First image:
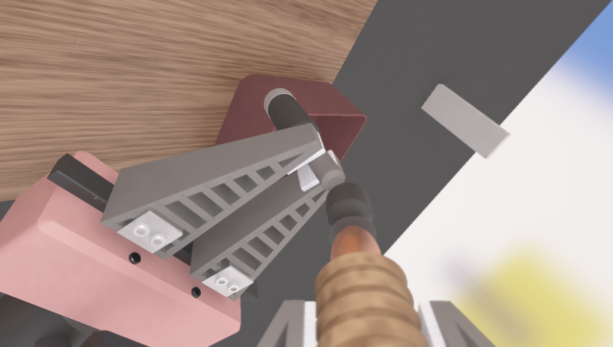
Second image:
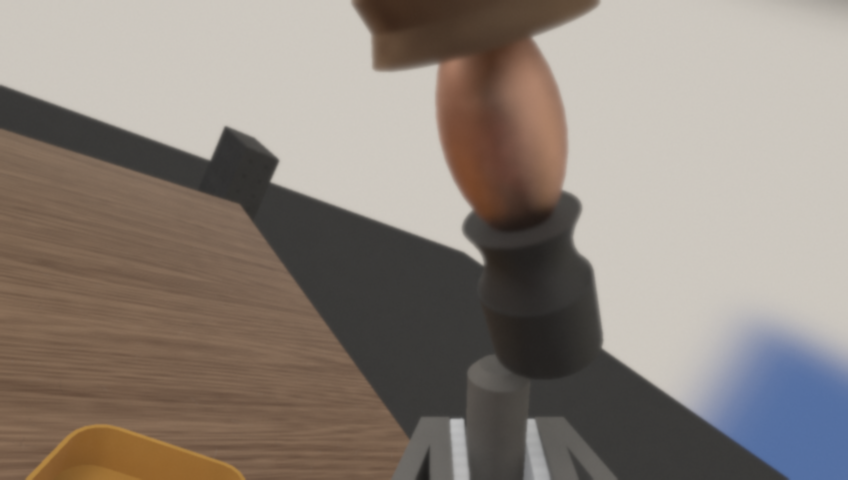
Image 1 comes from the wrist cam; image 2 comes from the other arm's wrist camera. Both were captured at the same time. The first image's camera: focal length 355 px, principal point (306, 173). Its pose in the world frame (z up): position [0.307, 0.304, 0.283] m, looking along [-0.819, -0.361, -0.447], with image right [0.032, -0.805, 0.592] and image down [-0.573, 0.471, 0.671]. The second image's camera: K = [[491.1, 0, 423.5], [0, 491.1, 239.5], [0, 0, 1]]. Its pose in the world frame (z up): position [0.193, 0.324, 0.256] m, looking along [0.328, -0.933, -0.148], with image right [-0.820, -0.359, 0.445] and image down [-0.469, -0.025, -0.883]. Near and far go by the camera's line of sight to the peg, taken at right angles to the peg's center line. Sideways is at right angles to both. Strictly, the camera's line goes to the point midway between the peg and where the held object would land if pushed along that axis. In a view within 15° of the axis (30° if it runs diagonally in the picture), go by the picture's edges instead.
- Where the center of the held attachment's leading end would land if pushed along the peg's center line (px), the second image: (545, 366)
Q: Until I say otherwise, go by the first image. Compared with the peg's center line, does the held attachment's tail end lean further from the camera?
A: No
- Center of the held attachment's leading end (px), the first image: (347, 201)
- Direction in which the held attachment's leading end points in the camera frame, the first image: [0.02, -0.45, 0.89]
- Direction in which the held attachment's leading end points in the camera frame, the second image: [0.28, 0.84, 0.46]
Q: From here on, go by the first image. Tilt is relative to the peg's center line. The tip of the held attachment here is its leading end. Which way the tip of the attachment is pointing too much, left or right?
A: It points too much to the right.
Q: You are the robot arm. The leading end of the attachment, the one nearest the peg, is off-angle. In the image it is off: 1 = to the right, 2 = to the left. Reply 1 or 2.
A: 1
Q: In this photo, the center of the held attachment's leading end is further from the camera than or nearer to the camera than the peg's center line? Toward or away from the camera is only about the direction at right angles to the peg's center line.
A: Further
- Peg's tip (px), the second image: (499, 364)
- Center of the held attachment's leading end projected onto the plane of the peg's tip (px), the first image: (342, 194)
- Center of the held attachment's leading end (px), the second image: (547, 340)
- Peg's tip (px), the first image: (335, 183)
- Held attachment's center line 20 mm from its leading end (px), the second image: (521, 224)
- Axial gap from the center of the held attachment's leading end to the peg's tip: 0.0042 m
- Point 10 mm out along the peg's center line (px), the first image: (346, 198)
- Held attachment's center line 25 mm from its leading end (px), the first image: (353, 243)
